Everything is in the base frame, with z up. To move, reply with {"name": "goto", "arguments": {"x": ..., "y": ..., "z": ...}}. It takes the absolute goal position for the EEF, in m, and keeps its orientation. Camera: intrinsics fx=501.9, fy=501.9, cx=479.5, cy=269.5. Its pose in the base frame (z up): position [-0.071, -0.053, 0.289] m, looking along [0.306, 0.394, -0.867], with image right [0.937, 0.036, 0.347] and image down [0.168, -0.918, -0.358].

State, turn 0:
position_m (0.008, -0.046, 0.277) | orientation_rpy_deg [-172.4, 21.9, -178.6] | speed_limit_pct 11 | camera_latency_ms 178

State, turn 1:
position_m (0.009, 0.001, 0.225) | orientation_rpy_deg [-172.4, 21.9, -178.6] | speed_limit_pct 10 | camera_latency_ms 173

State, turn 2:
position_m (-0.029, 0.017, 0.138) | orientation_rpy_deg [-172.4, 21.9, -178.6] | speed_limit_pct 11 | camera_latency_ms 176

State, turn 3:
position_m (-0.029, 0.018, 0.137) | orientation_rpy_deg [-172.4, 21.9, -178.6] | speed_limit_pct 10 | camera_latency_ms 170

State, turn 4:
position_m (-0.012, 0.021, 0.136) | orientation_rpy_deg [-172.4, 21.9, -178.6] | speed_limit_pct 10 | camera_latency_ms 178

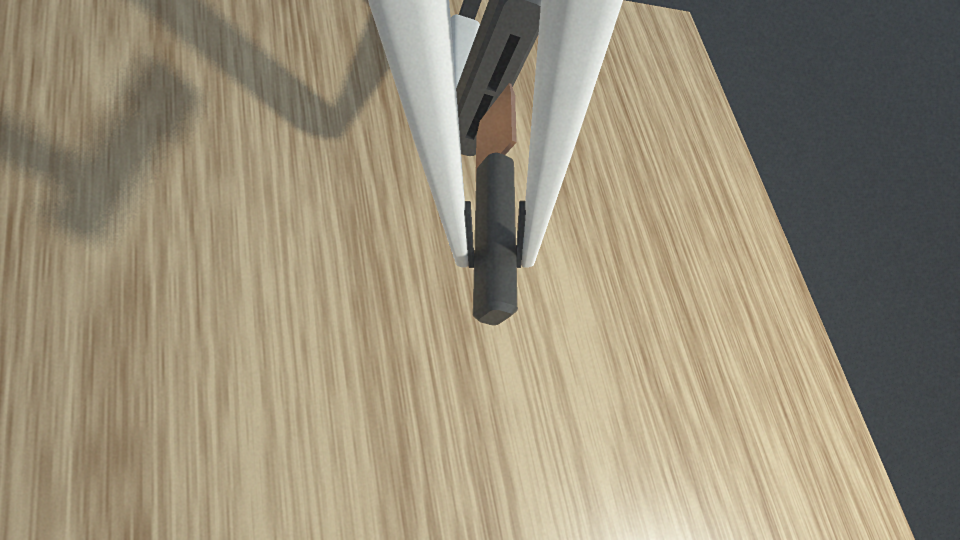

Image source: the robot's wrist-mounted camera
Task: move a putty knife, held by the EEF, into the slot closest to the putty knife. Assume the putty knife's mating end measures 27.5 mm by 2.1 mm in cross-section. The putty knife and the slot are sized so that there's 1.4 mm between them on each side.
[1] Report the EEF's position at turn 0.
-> (0.008, -0.046, 0.277)
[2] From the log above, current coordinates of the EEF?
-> (-0.012, 0.021, 0.136)
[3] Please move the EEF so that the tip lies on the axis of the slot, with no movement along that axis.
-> {"name": "goto", "arguments": {"x": -0.010, "y": 0.021, "z": 0.139}}
